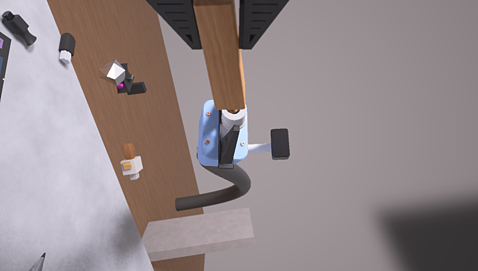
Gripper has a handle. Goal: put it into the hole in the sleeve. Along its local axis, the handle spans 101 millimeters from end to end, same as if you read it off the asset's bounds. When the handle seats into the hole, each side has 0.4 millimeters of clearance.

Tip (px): (232, 107)
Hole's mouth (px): (233, 108)
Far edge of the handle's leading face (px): (232, 102)
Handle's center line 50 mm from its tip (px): (226, 72)
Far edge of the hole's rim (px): (233, 102)
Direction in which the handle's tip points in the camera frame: [0.04, 0.27, 0.96]
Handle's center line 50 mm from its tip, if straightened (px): (230, 72)
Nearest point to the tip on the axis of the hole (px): (233, 95)
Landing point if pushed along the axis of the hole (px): (232, 119)
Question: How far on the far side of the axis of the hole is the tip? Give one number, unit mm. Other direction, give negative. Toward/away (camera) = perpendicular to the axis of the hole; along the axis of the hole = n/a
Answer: -10.5
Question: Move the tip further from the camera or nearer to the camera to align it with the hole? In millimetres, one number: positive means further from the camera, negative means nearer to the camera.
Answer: 10.5
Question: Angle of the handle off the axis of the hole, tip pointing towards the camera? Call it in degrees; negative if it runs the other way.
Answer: 0
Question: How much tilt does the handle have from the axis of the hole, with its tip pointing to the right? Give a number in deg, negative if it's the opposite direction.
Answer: 3
